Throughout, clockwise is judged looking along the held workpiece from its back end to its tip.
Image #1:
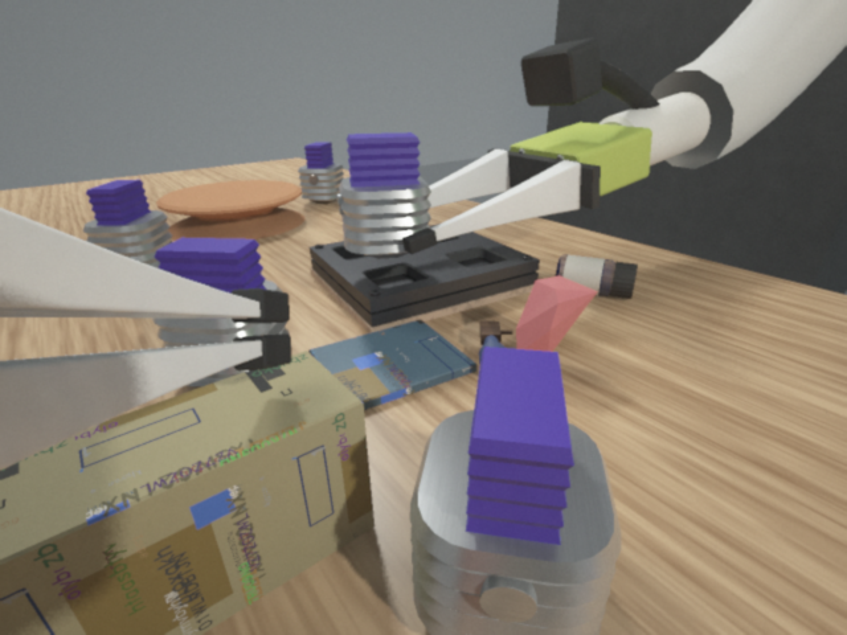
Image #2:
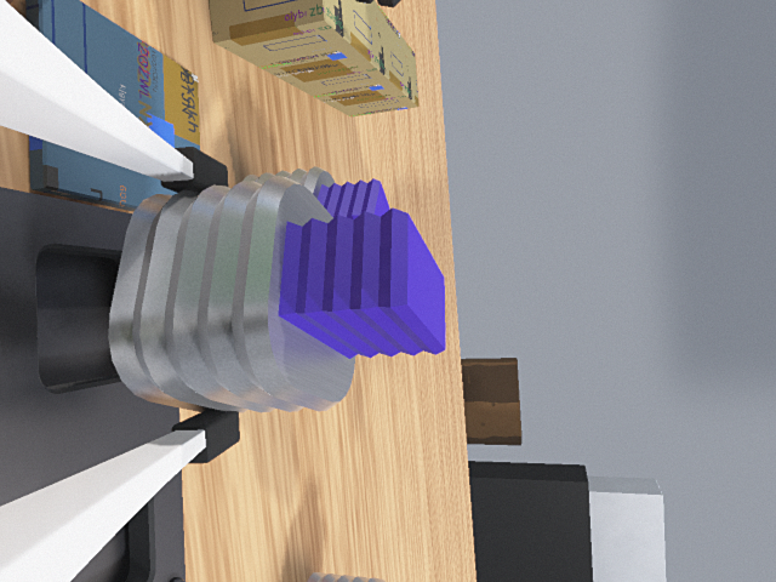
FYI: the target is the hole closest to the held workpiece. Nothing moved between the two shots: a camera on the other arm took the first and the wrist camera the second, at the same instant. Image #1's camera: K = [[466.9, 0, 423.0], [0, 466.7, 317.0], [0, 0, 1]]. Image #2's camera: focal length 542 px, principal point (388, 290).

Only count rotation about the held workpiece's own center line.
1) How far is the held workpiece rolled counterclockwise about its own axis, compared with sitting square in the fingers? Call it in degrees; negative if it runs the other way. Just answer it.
-19
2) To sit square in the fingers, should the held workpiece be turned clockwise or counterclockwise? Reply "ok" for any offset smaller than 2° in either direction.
Counterclockwise
